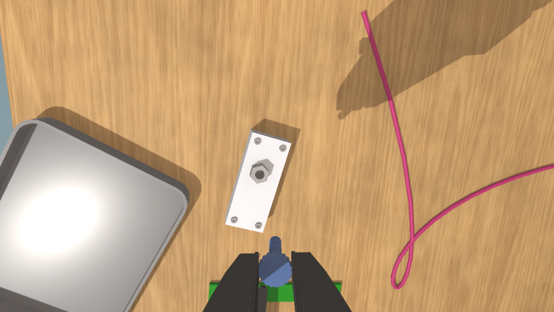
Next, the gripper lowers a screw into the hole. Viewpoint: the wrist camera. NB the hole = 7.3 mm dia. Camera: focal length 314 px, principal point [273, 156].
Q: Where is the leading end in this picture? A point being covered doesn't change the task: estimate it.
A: [275, 241]
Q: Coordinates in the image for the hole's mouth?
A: [259, 174]
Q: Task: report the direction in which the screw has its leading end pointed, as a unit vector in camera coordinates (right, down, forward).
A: [0.01, -0.20, 0.98]
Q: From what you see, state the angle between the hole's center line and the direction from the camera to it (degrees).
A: 17°
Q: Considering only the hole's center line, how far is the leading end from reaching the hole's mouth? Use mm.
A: Hard to tell at this size: probably 73 to 98 mm. A closer look would settle it.
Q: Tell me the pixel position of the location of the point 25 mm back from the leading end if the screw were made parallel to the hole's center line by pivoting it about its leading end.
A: [283, 269]
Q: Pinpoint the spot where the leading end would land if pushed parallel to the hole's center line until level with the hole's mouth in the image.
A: [259, 187]
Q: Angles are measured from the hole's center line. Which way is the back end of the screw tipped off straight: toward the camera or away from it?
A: The back end is tipped toward the camera.
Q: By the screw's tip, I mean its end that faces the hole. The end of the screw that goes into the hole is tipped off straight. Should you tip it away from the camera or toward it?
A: toward
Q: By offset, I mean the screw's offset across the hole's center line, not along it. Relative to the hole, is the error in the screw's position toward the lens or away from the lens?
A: Away from the lens
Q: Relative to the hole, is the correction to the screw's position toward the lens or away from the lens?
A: Toward the lens
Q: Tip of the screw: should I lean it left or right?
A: Left.
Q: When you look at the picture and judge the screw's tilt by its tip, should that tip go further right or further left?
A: The tip should go further left.
